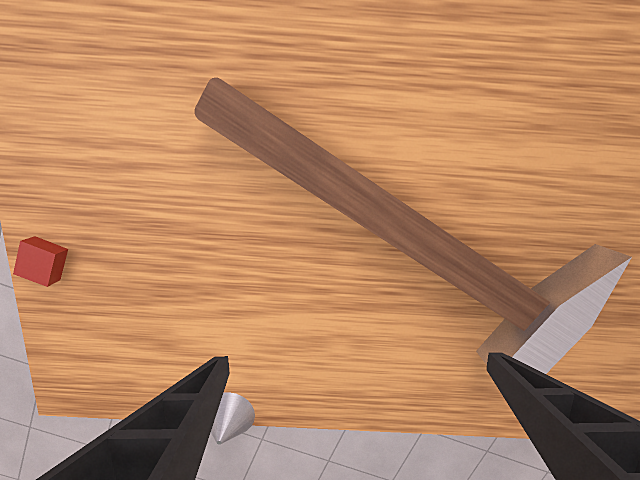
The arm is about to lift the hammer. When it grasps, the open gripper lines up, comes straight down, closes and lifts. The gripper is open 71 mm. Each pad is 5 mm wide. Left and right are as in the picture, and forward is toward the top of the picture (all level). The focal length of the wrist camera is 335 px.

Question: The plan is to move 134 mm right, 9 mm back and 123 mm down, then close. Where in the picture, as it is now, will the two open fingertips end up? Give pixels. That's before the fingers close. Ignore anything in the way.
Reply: (491, 256) and (602, 254)

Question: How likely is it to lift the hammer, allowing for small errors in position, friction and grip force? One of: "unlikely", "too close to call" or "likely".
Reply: unlikely

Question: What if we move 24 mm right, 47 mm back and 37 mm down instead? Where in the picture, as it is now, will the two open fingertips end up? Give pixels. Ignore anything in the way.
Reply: (316, 407) and (486, 404)

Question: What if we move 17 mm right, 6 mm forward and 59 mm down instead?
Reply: (301, 267) and (463, 265)

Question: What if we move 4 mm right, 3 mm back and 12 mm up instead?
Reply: (235, 404) and (527, 400)

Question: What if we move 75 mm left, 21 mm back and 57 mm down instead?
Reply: (99, 326) and (255, 324)

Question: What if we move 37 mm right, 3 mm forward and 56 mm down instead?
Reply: (347, 278) and (511, 276)

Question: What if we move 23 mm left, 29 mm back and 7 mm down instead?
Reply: (169, 427) and (391, 424)

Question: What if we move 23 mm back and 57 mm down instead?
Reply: (264, 329) and (420, 327)

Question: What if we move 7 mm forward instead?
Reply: (226, 341) and (491, 337)
